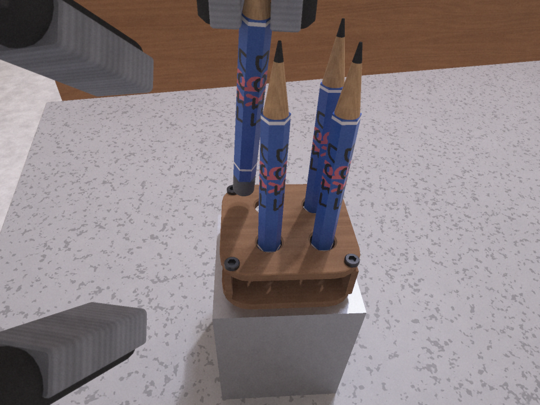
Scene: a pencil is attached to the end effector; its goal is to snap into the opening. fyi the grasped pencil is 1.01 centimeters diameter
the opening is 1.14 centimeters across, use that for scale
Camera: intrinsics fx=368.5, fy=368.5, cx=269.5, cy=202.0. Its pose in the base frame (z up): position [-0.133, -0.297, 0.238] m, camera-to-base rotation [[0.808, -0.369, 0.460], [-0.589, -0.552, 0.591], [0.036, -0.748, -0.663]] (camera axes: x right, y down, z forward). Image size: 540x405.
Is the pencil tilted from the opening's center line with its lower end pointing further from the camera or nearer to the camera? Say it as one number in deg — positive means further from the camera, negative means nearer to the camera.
+12
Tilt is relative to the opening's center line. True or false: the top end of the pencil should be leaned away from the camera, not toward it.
True
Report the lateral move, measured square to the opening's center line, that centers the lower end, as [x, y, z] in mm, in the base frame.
[8.9, -6.6, 0.0]
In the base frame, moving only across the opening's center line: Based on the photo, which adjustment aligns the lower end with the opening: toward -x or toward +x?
+x
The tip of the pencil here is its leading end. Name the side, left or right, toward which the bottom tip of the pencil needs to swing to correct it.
right
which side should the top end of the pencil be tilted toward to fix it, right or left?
left
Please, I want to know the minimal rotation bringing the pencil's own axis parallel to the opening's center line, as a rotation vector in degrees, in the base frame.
[-12, 4, 0]
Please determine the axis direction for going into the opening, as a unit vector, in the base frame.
[0.00, 0.00, -1.00]
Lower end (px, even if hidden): (243, 189)
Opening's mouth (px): (266, 205)
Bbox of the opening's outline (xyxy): [254, 197, 277, 213]
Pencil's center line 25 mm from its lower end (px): (246, 152)
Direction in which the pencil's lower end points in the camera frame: [-0.10, 0.59, 0.80]
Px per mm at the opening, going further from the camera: 1.4
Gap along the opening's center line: 9.9 mm
